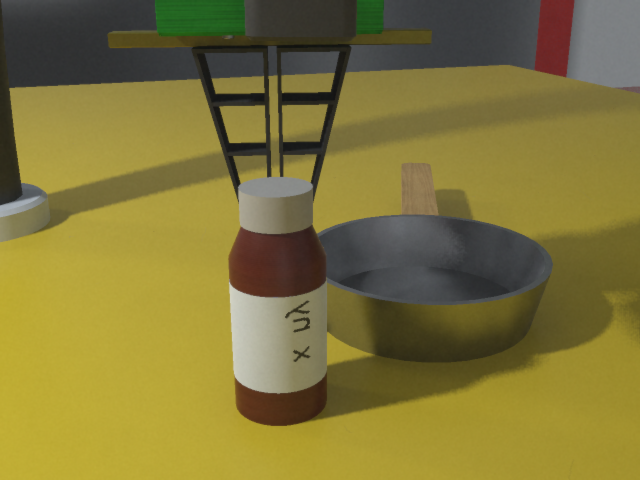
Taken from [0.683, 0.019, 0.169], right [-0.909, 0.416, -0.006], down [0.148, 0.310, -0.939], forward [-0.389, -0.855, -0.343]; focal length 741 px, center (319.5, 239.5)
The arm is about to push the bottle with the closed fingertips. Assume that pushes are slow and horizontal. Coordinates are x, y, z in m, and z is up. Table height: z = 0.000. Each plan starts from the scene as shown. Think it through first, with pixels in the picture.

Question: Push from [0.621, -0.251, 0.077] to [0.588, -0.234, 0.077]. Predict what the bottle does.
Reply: Center of mass: [278, 309]
Path: [176, 222] to [272, 224]
The push is 0.077 m up, and the edge of the base is 0.019 m past the center of mass.
Tipping takes table friction over about 0.2, and most tables have more.
Answer: It starts to tip over.

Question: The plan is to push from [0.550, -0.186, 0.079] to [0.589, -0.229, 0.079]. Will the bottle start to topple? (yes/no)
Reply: Center of mass: [278, 309]
Path: [423, 245] to [274, 225]
The push is 0.079 m up, and the edge of the base is 0.019 m past the center of mass.
Tipping takes table friction over about 0.2, and most tables have more.
Answer: yes
